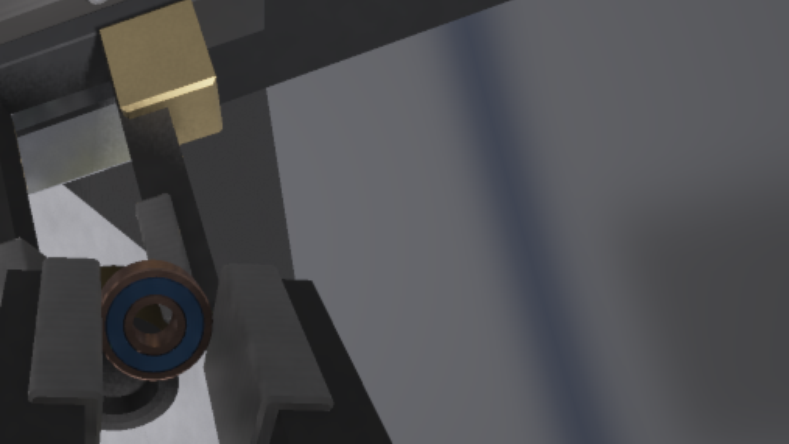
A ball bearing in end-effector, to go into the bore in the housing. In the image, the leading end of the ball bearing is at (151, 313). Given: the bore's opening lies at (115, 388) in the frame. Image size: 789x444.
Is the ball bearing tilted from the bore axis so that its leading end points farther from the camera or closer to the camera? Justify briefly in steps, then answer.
Leading end at (151, 313)
10 mm back along its center line: (157, 334)
If it were straight, that would be at (156, 359)
The difference has a component of 21.3 px closer to the camera
At about 5.6 px/mm, that's 21.3 / 5.6 = 3.8 mm
Its tail end leans asin(3.8 / 10) = 22° that way, so its leading end points farther from the camera
Answer: Farther

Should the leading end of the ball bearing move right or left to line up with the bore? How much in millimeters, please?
Left, 6.9 mm

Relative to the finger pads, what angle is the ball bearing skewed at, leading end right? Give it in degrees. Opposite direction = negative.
1

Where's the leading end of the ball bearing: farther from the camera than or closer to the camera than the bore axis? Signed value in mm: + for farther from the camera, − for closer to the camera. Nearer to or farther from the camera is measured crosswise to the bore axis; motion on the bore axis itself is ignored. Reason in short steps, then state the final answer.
Leading end at (151, 313), bore at (115, 388)
Gap along the axis ≈ 14.0 mm
Pushed straight in, it lands at (144, 261)
Its miss has a component of 123.7 px closer to the camera
Scale that way ≈ 4.31 px/mm
Offset = 123.7 / 4.31 = 28.7 mm
Answer: -28.7

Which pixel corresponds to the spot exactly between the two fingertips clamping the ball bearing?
(154, 317)

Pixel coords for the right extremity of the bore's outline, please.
(159, 385)
